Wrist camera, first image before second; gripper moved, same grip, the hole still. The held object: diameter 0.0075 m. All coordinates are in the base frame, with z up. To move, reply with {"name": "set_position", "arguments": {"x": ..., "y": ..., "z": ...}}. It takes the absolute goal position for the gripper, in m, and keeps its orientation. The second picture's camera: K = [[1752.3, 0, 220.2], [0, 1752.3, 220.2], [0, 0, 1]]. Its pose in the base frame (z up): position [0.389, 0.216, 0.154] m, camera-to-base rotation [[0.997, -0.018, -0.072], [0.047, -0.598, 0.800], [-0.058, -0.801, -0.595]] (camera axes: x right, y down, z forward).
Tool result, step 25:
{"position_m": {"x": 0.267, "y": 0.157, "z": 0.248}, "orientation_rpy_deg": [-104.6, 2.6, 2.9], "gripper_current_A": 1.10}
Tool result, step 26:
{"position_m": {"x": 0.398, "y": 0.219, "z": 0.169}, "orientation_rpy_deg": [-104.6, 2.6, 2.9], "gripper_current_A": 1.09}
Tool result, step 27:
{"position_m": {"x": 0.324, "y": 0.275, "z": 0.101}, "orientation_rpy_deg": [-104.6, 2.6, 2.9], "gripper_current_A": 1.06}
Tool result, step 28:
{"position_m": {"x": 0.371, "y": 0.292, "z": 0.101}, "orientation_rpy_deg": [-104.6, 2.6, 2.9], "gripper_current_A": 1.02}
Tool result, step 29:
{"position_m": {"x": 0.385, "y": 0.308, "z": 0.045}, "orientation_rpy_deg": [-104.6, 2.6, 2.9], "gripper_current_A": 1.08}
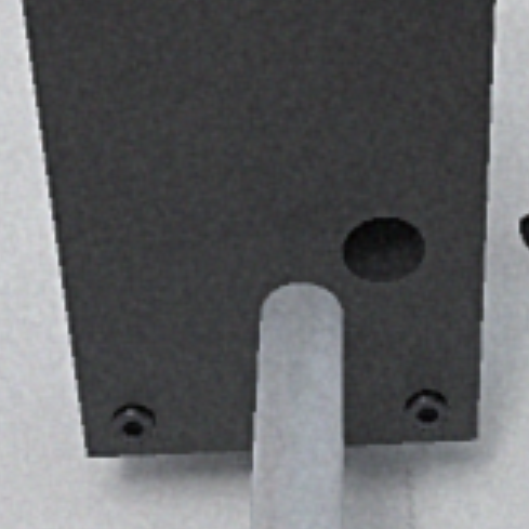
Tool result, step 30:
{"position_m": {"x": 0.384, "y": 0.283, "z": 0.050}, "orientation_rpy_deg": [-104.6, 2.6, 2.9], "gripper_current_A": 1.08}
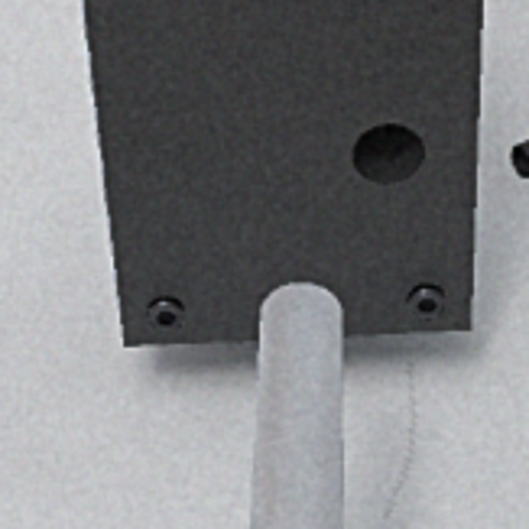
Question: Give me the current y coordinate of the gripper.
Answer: 0.283
